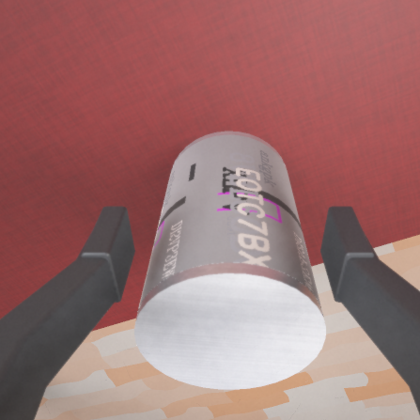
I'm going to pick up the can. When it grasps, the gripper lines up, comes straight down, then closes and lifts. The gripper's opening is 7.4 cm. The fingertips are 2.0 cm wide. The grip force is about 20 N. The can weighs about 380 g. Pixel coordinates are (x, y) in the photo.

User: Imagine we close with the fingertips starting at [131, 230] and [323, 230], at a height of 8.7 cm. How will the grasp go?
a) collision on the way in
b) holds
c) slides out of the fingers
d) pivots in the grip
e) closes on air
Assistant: c
